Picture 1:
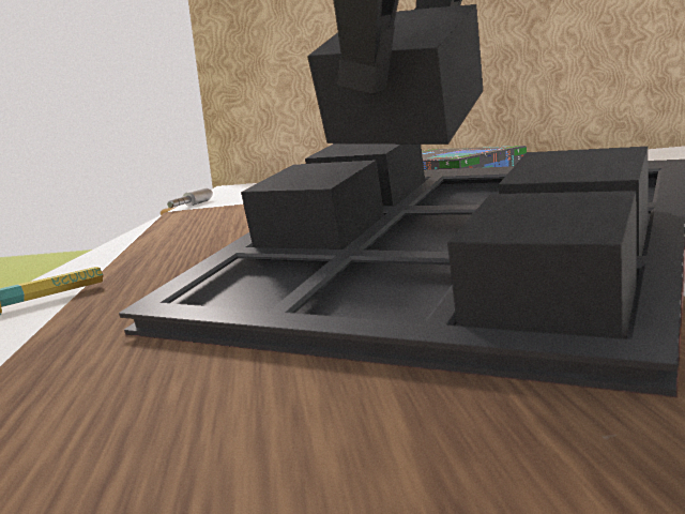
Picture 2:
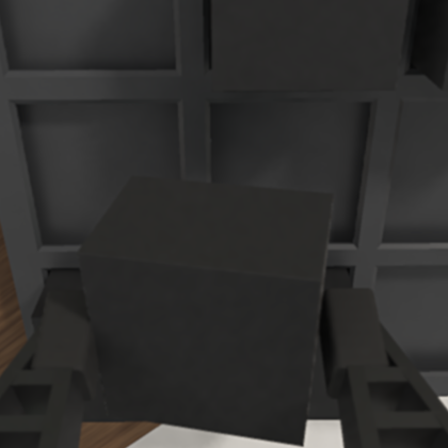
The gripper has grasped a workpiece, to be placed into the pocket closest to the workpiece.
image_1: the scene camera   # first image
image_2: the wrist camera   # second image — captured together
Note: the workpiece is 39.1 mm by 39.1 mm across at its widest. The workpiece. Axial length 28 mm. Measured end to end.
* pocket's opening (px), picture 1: (435, 228)
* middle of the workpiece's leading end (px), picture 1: (407, 117)
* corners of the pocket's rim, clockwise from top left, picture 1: (361, 248), (404, 211), (505, 210), (475, 250)
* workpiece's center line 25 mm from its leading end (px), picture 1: (395, 38)
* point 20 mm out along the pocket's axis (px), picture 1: (429, 175)
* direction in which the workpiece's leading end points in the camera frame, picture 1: [0.19, 0.82, 0.54]
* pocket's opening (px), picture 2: (286, 179)
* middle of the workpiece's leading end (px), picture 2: (230, 267)
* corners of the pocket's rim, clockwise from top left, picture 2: (209, 103), (372, 103), (353, 245), (211, 246)
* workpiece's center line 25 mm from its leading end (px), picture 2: (202, 347)
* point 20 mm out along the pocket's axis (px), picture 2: (294, 212)
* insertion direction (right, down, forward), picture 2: [-0.01, -0.55, 0.84]
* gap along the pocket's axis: 43.7 mm
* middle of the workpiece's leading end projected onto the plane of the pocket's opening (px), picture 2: (227, 183)
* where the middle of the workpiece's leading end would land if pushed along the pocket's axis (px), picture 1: (423, 244)

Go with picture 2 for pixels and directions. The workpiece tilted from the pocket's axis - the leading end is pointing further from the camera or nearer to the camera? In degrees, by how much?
nearer, 2.1°

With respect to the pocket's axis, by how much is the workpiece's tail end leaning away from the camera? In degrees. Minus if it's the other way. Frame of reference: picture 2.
2.1

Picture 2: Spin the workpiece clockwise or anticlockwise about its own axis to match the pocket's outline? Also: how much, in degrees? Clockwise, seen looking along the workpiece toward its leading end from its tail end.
0.0°

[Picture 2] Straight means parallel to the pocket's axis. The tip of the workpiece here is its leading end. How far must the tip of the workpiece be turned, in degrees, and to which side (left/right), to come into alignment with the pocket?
13.0 degrees, left

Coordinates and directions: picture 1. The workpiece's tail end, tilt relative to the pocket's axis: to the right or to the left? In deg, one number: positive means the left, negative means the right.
1.0

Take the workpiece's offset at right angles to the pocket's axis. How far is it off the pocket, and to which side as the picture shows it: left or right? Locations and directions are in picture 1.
5.0 mm to the left

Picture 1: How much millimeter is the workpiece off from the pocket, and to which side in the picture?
5.0 mm to the left
